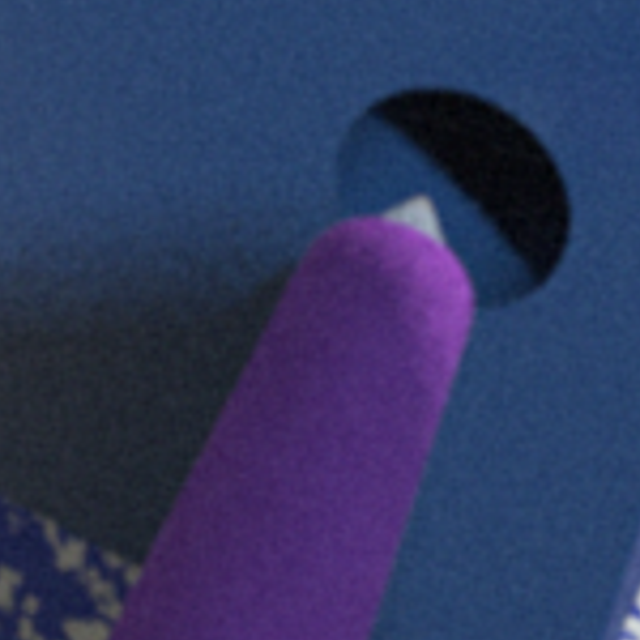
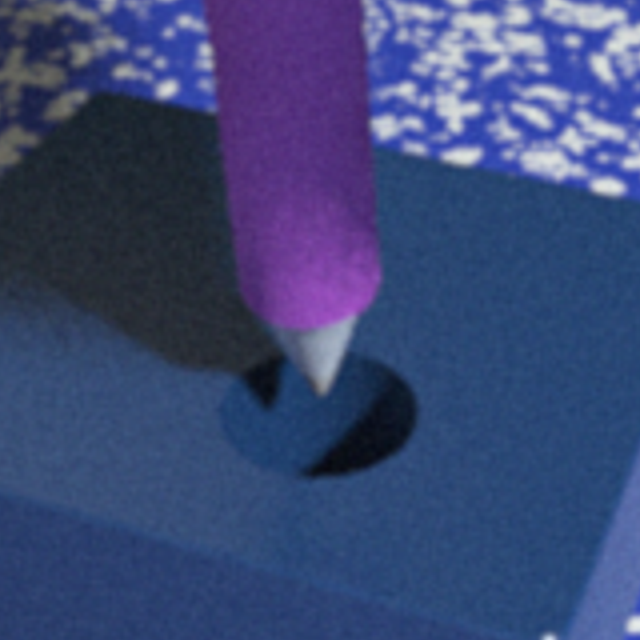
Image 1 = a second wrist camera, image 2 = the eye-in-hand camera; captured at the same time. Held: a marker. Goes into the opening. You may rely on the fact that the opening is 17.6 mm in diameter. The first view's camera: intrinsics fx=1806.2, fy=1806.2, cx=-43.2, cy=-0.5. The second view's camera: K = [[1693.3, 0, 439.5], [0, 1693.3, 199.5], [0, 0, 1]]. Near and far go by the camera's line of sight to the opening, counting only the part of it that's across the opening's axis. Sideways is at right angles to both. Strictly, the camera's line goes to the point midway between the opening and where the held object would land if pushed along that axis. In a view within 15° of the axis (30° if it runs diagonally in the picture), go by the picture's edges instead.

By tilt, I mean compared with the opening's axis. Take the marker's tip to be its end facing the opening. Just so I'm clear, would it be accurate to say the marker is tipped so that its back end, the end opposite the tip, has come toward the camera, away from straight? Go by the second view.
Yes
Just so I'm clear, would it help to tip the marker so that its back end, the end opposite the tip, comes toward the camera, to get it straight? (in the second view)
No
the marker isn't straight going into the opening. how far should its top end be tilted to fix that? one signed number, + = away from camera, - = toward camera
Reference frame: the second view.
+9°
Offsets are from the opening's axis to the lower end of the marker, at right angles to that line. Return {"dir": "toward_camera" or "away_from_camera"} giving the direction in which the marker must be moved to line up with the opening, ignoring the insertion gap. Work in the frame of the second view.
{"dir": "toward_camera"}
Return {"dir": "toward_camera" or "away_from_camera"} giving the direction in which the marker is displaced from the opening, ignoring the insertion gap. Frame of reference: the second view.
{"dir": "away_from_camera"}
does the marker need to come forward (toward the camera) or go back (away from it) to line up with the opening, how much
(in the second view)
forward, 1.6 mm
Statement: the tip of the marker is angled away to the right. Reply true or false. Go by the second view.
true
